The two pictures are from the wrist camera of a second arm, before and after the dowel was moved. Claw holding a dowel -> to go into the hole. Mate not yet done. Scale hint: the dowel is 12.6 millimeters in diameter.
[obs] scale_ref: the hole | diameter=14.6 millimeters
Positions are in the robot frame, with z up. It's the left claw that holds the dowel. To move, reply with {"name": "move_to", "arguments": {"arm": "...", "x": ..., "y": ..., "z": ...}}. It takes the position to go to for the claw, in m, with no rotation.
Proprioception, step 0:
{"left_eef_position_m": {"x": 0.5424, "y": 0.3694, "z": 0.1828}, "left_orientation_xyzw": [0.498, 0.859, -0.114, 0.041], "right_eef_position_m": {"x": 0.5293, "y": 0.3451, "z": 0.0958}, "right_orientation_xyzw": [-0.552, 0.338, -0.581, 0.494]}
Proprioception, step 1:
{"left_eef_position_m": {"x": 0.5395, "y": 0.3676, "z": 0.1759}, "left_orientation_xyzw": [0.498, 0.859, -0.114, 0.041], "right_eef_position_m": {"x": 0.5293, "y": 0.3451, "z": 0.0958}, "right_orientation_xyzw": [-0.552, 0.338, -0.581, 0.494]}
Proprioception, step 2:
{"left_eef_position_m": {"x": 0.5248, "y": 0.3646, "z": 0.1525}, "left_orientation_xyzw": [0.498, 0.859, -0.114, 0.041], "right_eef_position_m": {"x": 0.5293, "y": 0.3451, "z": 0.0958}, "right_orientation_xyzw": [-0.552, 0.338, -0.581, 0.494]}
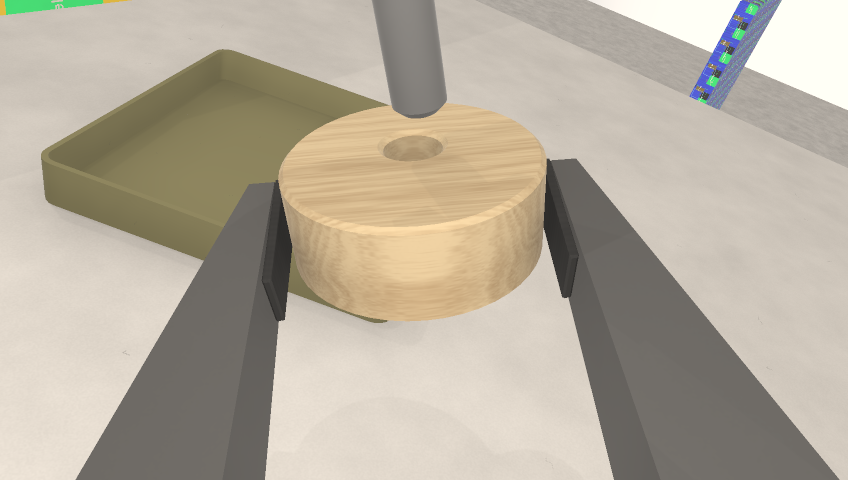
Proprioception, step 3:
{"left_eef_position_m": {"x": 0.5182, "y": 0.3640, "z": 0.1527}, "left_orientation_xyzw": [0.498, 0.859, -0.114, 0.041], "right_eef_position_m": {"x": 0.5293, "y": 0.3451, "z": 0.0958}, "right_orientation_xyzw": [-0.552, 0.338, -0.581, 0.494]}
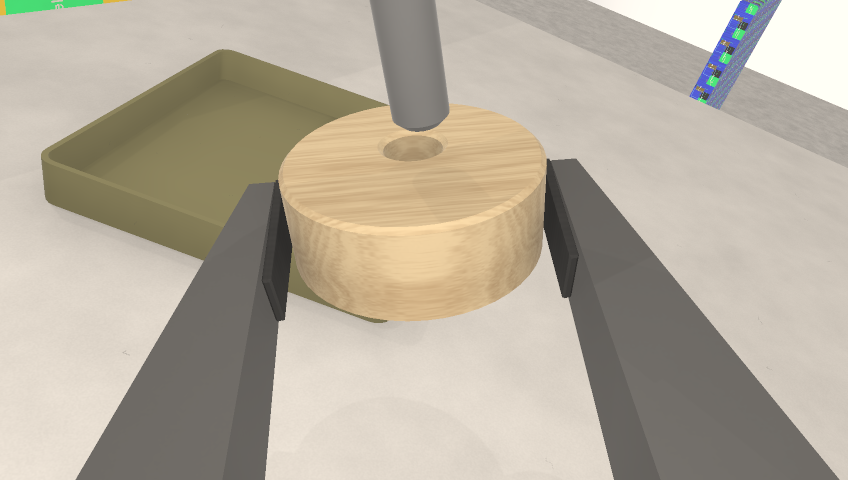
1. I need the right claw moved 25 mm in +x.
{"name": "move_to", "arguments": {"arm": "right", "x": 0.5543, "y": 0.3451, "z": 0.0958}}
